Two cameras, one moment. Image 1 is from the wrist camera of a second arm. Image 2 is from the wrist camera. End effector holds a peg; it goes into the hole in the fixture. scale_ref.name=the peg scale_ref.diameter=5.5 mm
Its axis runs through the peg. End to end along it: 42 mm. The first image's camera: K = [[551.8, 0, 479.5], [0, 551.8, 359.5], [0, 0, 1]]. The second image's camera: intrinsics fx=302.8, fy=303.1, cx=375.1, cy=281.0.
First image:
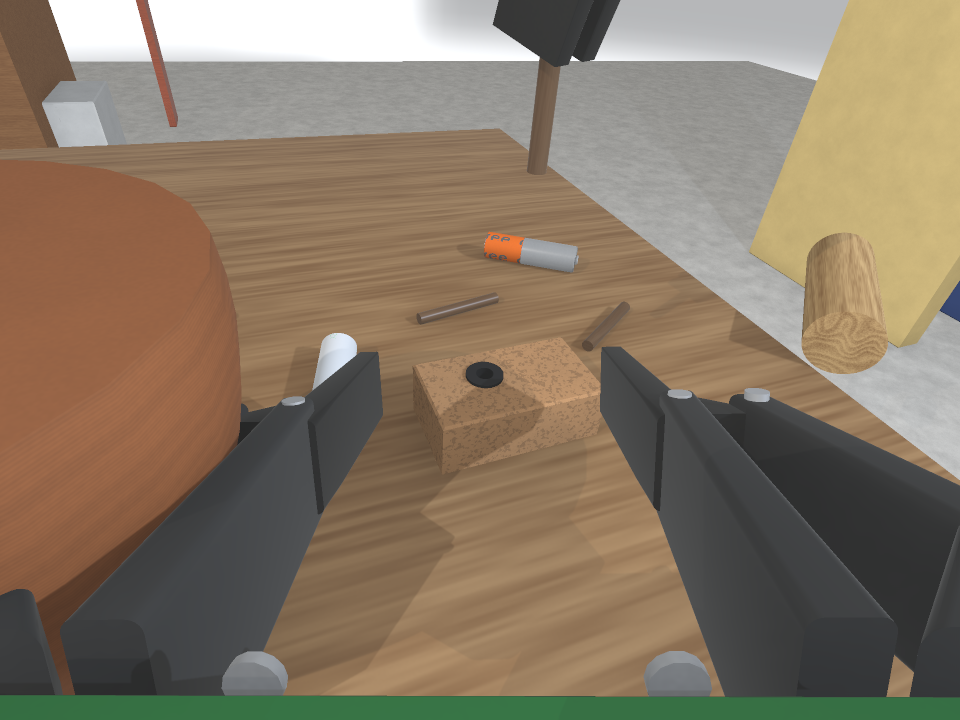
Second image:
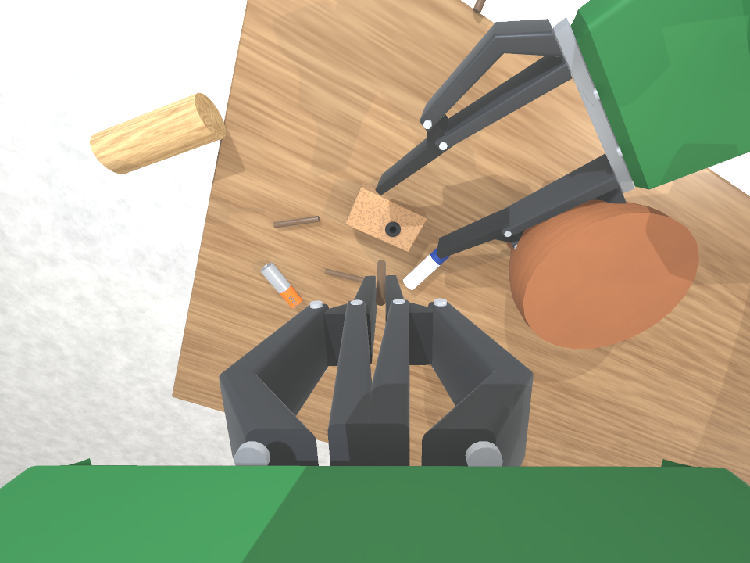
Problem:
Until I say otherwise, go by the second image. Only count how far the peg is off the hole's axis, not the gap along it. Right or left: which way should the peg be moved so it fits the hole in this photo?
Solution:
right

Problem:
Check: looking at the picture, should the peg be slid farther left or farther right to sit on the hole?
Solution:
Farther right

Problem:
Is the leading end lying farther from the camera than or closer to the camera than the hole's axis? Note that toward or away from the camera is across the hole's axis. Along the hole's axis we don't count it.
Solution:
Closer
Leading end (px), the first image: (536, 171)
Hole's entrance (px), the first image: (484, 373)
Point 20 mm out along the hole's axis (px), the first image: (488, 326)
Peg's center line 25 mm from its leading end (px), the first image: (548, 72)
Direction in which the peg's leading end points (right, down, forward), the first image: [-0.06, 0.79, 0.61]
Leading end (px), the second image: (381, 263)
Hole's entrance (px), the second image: (392, 229)
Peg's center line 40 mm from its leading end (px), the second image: (380, 298)
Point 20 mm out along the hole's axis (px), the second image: (393, 239)
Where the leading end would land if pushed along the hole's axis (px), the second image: (382, 224)
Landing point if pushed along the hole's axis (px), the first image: (511, 369)

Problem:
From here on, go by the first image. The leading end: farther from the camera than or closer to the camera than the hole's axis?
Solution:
Farther
